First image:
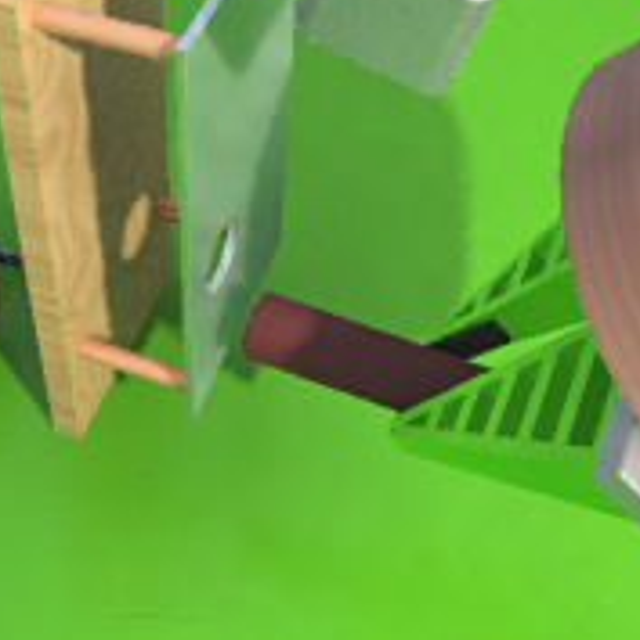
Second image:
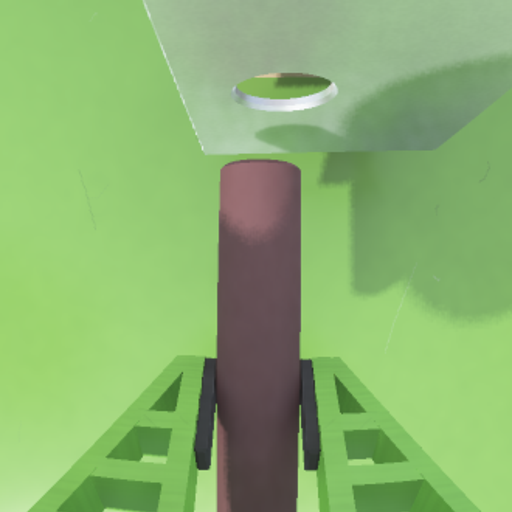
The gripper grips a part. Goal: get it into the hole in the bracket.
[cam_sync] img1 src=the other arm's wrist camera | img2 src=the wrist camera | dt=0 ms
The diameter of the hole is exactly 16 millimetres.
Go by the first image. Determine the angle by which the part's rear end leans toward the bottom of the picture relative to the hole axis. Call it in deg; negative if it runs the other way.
+2
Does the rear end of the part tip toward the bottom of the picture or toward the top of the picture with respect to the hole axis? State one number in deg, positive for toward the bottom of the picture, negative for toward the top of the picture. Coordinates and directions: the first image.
+2
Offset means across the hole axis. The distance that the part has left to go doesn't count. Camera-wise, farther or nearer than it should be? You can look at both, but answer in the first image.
Farther
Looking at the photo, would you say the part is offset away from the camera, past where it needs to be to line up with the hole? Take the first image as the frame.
Yes
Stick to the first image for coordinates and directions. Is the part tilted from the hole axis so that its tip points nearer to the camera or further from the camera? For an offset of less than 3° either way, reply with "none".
none
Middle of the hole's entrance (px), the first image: (223, 253)
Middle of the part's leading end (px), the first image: (254, 323)
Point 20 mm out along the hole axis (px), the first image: (315, 281)
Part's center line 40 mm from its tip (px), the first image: (433, 386)
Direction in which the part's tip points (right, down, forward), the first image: [-0.92, -0.32, 0.23]
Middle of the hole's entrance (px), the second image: (284, 93)
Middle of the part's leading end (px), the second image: (260, 167)
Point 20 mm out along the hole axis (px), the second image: (288, 216)
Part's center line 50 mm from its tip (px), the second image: (257, 437)
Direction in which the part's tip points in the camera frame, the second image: [0.01, -0.98, 0.22]
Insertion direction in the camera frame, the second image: [-0.03, -0.98, 0.22]
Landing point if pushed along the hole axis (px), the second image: (259, 122)
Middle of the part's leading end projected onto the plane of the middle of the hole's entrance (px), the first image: (216, 311)
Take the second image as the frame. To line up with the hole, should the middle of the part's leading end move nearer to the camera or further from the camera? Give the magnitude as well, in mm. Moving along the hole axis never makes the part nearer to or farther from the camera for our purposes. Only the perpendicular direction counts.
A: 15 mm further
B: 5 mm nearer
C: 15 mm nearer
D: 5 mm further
C
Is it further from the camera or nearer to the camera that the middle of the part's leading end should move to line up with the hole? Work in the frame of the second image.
Nearer
